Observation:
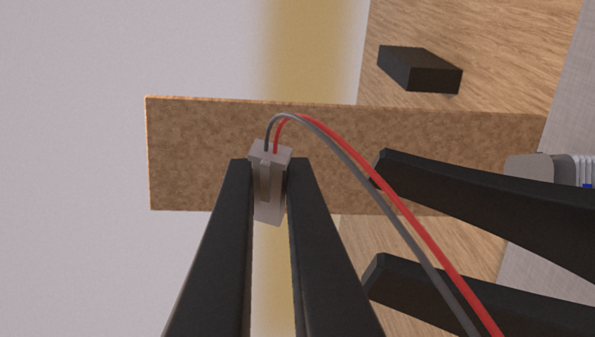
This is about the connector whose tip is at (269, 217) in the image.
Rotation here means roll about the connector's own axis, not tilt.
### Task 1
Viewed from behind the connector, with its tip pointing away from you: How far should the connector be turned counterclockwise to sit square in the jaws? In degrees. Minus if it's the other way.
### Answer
20
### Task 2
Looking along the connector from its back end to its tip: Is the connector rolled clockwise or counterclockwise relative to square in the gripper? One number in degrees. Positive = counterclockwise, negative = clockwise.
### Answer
-20
